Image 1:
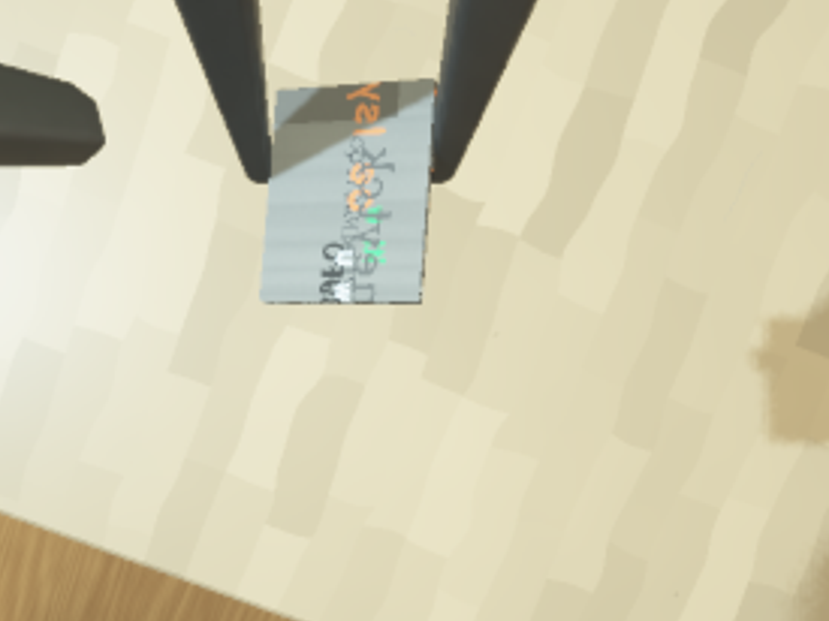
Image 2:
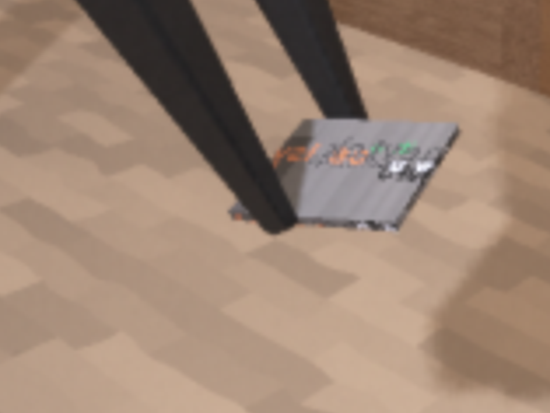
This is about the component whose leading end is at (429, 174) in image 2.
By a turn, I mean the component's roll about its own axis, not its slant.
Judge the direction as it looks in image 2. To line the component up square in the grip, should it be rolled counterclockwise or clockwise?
clockwise
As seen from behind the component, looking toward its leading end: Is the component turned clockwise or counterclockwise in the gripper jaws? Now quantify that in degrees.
clockwise, 18 degrees
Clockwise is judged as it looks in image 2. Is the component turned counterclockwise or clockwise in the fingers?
counterclockwise
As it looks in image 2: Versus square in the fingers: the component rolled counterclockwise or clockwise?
counterclockwise
